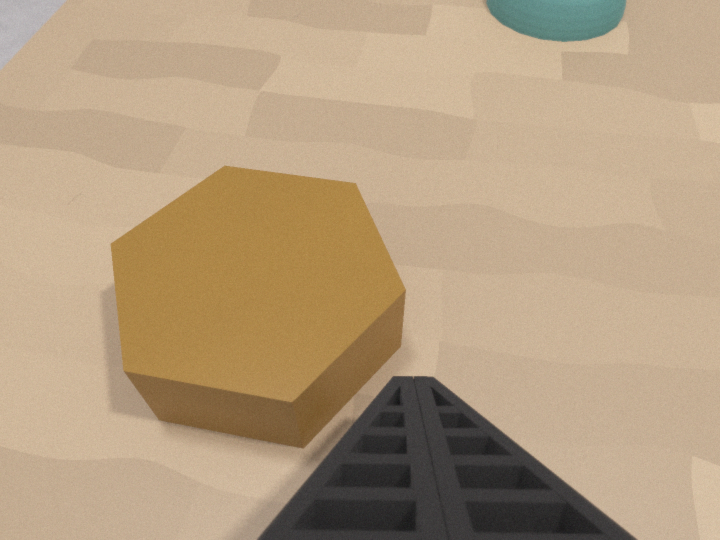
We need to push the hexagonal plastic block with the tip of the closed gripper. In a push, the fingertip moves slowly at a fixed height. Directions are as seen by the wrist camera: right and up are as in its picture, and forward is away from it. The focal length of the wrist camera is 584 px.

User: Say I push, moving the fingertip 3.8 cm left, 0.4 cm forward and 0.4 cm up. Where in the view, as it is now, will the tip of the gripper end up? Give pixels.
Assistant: (259, 383)

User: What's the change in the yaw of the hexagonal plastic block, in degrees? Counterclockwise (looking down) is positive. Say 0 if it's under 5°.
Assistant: -19
